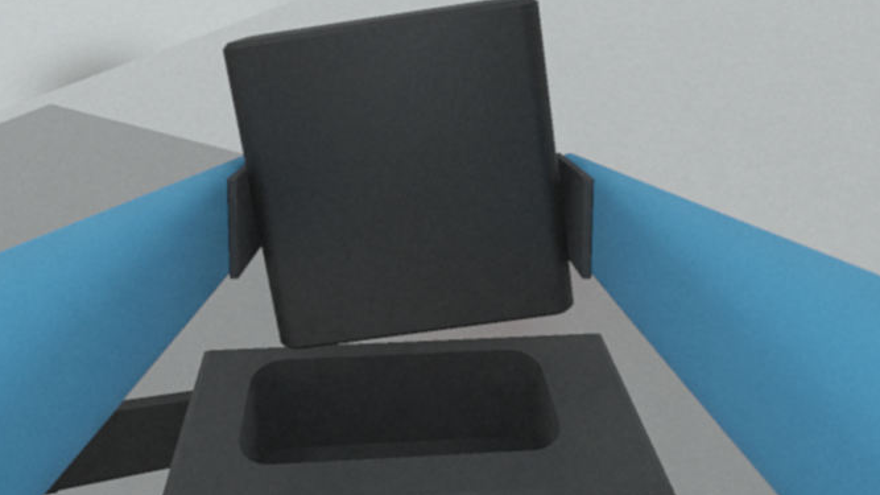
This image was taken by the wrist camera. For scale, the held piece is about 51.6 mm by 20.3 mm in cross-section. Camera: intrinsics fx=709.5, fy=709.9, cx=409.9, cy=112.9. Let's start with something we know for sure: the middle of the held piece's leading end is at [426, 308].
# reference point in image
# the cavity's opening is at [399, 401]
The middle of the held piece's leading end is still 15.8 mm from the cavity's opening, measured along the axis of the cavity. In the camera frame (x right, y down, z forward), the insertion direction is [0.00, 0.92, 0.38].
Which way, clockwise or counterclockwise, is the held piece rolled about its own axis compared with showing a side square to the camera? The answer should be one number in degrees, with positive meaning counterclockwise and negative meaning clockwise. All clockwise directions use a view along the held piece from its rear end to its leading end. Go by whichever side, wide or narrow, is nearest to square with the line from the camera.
-4
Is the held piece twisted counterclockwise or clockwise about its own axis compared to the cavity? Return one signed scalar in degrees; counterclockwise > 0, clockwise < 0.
-4
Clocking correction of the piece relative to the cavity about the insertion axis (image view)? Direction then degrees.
CCW 4 deg
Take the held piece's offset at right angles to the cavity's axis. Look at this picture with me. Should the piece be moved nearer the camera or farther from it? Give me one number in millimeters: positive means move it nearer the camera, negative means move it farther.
+6.5 mm
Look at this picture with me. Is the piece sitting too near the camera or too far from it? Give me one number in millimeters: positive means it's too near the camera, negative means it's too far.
-6.5 mm
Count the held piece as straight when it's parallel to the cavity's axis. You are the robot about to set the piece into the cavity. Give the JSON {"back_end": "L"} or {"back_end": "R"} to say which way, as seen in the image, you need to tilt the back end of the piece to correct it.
{"back_end": "R"}
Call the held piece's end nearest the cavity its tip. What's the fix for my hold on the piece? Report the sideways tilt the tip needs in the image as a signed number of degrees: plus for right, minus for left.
-9°
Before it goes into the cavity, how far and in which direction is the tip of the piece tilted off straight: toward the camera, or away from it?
12° toward the camera
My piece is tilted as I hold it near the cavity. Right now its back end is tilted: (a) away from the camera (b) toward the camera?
a
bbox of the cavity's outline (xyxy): [233, 348, 568, 466]
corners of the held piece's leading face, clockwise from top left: [301, 303], [552, 269], [572, 313], [283, 351]
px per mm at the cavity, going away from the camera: 4.1
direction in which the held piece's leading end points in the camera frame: [0.15, 0.97, 0.17]
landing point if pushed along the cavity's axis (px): [425, 375]
